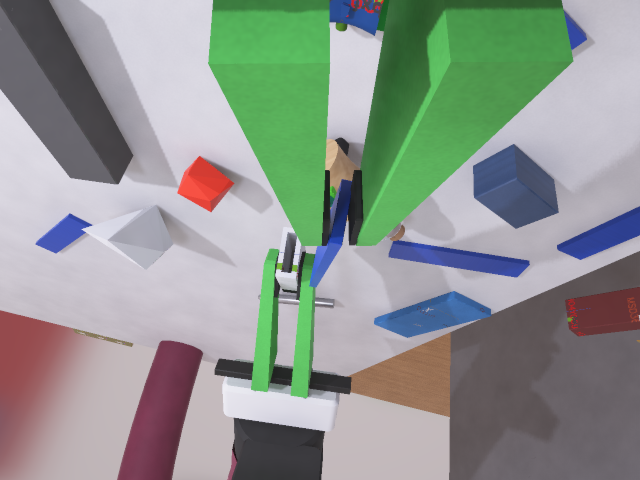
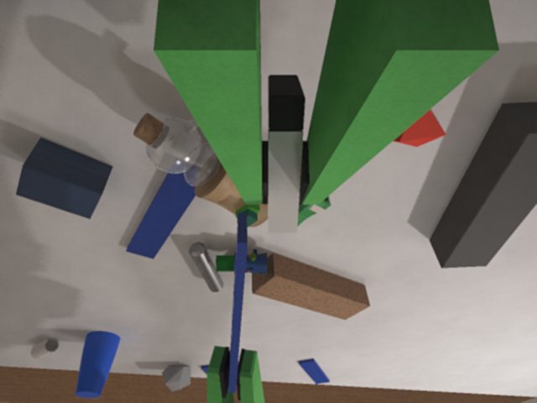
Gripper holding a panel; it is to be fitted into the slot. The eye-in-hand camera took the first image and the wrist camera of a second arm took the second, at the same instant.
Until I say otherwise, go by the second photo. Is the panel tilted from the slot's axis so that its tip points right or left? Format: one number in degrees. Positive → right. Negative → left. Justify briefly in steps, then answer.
Tip at [242, 226]
50 mm back along its center line: [236, 314]
If it were straight, that would be at [246, 312]
The difference has a component of 9.5 px left
At about 2.14 px/mm, that's 9.5 / 2.14 = 4.4 mm
Its tail end leans asin(4.4 / 50) = 5° that way, so its tip points right
=> +5

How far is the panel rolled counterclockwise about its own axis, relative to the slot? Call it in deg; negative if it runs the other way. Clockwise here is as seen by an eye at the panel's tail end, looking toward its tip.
-3

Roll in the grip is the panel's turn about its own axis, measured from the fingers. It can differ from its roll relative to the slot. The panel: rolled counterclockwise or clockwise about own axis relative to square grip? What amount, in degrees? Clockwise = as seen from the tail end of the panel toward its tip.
11° clockwise

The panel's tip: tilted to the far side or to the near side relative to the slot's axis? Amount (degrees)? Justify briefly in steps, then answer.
Tip at [242, 226]
50 mm back along its center line: [236, 314]
If it were straight, that would be at [246, 312]
The difference has a component of 2.7 px to the near side
At about 1.72 px/mm, that's 2.7 / 1.72 = 1.6 mm
Its tail end leans asin(1.6 / 50) = 2° that way, so its tip points to the far side
=> 2° to the far side

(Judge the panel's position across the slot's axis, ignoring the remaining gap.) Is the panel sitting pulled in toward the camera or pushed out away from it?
Pulled in toward the camera, 6.8 mm.

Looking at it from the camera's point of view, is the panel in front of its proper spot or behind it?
front
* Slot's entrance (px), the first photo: [289, 252]
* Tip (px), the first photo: [316, 268]
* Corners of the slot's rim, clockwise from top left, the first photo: [287, 232], [297, 233], [291, 273], [281, 271]
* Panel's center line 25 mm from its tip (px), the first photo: [320, 258]
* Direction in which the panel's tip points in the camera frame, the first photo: [-0.08, 0.22, 0.97]
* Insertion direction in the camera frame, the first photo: [0.01, 0.26, 0.96]
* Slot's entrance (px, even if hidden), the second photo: [281, 212]
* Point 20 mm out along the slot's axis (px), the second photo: [279, 250]
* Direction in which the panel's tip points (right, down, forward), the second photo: [0.09, -0.85, -0.52]
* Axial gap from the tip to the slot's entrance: 2.0 mm
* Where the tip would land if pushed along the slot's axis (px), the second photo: [242, 222]
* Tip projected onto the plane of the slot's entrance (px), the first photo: [316, 268]
